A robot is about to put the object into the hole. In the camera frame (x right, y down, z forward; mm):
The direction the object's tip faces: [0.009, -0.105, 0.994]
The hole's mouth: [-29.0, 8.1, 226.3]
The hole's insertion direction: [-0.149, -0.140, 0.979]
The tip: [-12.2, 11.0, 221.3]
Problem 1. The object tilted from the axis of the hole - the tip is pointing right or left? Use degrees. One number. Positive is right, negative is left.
9

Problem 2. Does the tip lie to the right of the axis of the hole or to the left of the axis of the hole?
Right

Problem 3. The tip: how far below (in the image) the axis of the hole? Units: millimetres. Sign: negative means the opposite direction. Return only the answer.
2.1

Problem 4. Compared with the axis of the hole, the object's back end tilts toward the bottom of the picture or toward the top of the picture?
Up
